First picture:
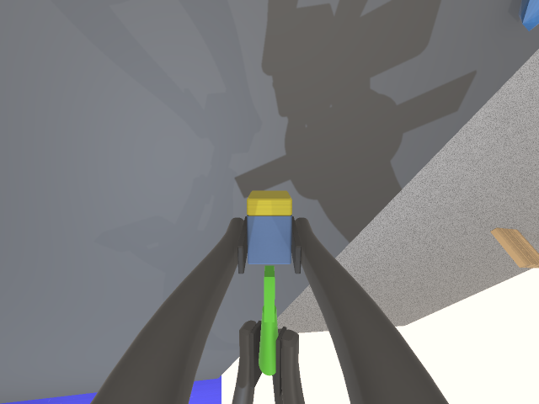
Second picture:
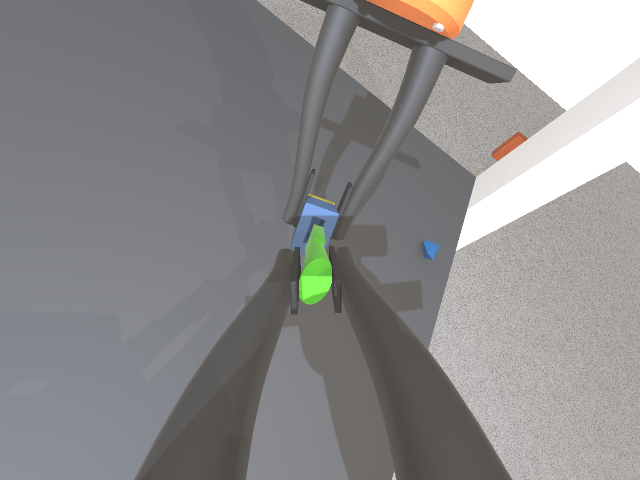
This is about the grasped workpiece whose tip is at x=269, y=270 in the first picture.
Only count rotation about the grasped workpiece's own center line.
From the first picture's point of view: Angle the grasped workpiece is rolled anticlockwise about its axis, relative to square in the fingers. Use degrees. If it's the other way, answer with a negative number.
21
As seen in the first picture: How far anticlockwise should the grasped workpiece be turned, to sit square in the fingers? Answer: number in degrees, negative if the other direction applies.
-21
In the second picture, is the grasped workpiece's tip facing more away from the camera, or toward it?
Away
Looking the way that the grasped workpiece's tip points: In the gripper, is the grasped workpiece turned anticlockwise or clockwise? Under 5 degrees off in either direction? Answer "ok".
Clockwise
